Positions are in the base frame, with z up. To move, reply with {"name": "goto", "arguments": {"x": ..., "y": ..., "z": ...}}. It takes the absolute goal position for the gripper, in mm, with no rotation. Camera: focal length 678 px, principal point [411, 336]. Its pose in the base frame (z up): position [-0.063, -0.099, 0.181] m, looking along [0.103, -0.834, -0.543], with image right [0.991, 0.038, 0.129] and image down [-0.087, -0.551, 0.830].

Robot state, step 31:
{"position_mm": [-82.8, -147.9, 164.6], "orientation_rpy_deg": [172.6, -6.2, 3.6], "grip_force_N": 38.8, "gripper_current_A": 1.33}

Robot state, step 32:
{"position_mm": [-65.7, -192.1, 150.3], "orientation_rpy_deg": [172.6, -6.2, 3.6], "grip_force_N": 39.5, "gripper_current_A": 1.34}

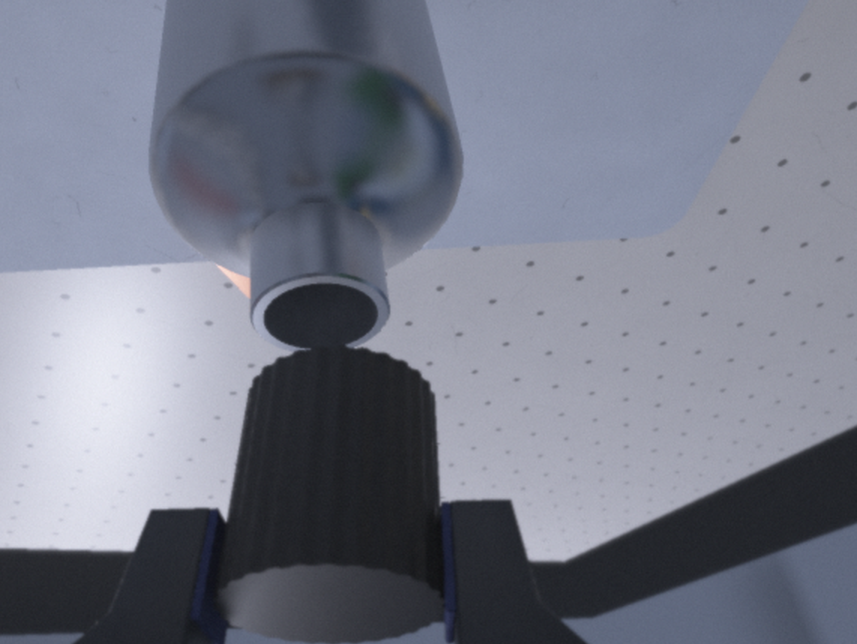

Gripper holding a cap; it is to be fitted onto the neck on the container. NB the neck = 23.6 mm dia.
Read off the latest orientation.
[172.6, -6.2, 3.6]
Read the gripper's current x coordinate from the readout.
-65.7 mm
